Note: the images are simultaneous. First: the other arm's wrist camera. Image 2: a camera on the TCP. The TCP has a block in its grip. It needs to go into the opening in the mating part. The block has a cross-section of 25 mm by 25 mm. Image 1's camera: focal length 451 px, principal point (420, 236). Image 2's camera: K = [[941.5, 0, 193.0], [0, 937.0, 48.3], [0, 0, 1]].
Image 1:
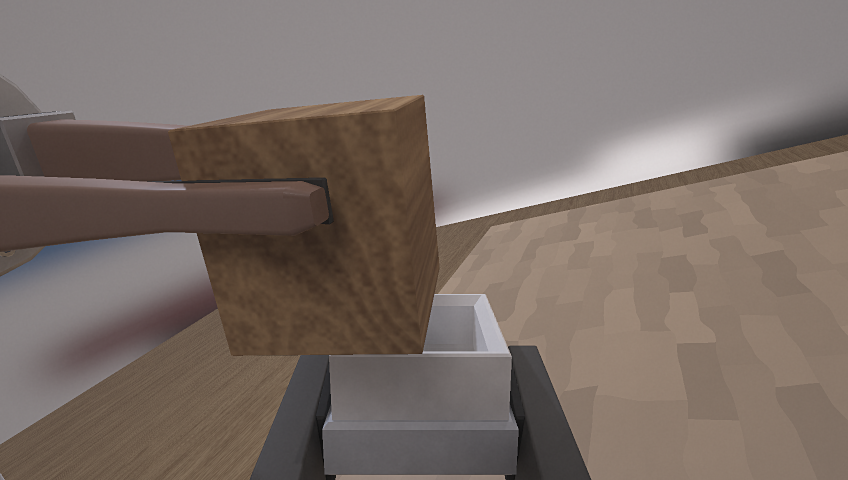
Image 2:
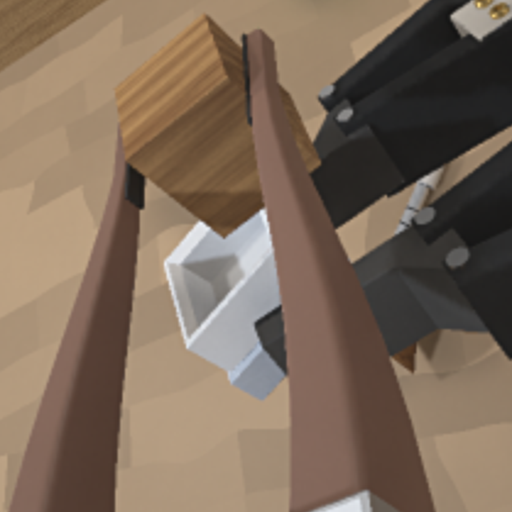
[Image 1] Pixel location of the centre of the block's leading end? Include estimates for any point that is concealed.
(350, 306)
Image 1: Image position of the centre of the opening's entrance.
(420, 318)
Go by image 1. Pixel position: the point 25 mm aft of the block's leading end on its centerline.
(322, 139)
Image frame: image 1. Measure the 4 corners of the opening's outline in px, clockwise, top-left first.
(366, 297), (474, 297), (490, 346), (350, 346)
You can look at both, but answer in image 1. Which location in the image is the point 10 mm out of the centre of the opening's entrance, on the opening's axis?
(420, 273)
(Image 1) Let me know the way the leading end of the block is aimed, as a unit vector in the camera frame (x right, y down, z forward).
[0.10, 0.94, 0.34]
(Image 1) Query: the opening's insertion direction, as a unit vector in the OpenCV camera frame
[0.00, 0.98, 0.21]
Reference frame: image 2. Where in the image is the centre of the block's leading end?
(258, 164)
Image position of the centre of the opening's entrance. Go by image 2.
(217, 251)
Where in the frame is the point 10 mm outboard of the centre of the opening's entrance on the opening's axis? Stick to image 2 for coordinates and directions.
(183, 230)
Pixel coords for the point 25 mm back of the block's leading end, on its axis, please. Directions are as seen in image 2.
(179, 94)
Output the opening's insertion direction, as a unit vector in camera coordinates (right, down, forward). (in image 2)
[0.76, 0.54, 0.36]
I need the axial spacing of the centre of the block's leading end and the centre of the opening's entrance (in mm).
12.5 mm
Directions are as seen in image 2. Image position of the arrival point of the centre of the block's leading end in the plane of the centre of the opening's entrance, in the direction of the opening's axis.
(302, 193)
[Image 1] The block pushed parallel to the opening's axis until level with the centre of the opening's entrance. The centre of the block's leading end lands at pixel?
(353, 381)
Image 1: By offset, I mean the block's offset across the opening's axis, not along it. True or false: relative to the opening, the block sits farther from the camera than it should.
False
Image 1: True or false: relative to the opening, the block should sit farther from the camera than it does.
True
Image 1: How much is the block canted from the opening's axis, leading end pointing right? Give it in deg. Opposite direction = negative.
6
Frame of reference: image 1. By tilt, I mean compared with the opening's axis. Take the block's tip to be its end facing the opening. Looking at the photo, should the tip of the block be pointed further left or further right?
It should be pointed further left.
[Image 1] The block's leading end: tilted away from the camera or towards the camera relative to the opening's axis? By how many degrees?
away, 7°
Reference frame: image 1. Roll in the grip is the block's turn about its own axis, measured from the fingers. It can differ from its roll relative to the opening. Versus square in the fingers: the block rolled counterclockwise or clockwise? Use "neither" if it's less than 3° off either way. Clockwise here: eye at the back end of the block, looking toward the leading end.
counterclockwise
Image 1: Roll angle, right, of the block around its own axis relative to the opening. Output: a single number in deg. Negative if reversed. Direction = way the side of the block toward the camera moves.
-7
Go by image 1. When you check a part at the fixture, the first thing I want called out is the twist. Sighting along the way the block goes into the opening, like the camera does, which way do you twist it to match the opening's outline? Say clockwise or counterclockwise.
counterclockwise
